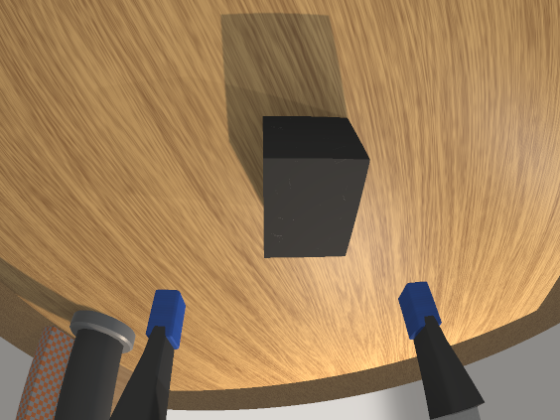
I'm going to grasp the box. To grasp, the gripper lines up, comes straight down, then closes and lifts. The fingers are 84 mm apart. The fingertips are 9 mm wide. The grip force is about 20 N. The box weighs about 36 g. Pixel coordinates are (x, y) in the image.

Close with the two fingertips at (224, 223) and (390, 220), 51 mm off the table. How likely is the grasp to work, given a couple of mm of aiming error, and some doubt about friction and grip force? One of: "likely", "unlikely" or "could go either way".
unlikely
